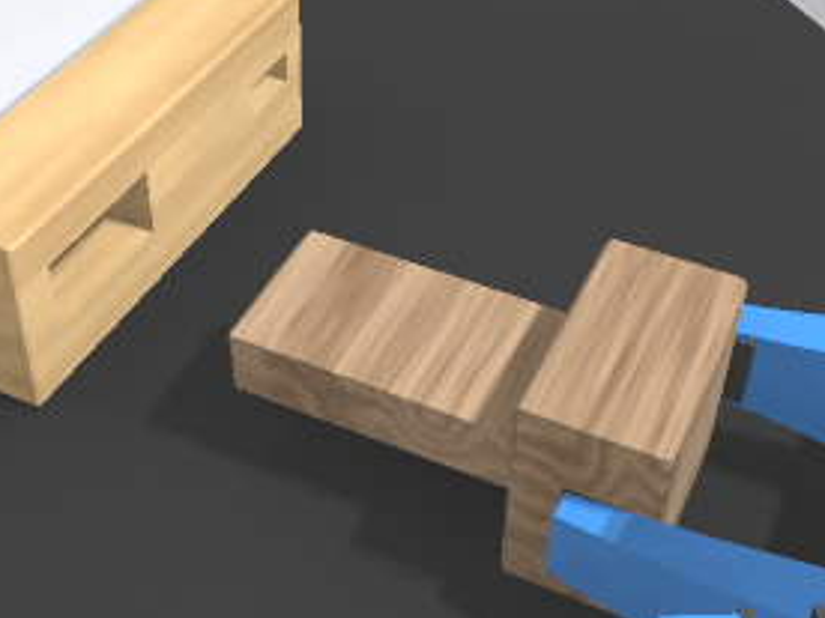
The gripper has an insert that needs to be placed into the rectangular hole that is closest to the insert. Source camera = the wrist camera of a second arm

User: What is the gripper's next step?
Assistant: Twist the insert 3 deg clockwise, as seen from its back end. Then slide it straight in.
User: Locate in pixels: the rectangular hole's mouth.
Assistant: (104, 248)
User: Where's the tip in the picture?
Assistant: (269, 305)
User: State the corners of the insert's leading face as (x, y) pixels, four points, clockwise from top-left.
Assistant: (303, 236), (306, 279), (233, 376), (228, 333)
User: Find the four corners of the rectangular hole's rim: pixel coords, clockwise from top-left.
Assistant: (48, 265), (146, 171), (153, 232), (59, 329)
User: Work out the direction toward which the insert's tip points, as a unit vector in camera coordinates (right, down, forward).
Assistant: [-0.90, -0.30, 0.32]
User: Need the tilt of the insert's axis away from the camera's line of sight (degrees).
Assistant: 67 deg
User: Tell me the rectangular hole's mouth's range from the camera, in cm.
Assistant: 28.6 cm
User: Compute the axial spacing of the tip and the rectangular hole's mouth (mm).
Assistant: 37.8 mm
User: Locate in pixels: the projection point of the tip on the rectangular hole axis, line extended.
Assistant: (269, 305)
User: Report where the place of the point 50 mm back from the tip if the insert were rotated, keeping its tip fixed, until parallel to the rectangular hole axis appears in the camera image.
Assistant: (512, 389)
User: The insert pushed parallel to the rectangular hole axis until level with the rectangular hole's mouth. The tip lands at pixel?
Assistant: (104, 247)
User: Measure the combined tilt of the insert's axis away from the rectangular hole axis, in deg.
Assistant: 0 deg
